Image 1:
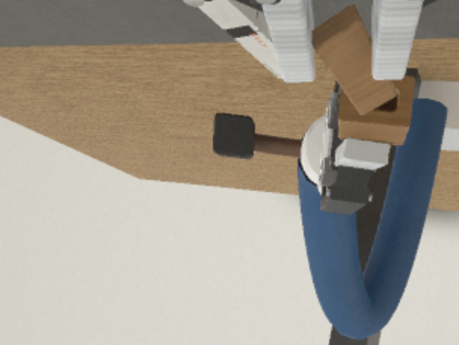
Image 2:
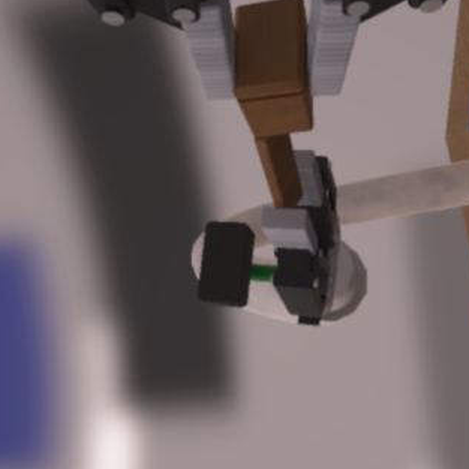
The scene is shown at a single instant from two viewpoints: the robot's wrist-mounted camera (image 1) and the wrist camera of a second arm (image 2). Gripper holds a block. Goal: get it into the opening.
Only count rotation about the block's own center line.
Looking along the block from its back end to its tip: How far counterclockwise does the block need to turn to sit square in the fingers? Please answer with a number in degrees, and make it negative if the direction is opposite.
-21
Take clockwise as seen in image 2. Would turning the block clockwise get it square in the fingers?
No
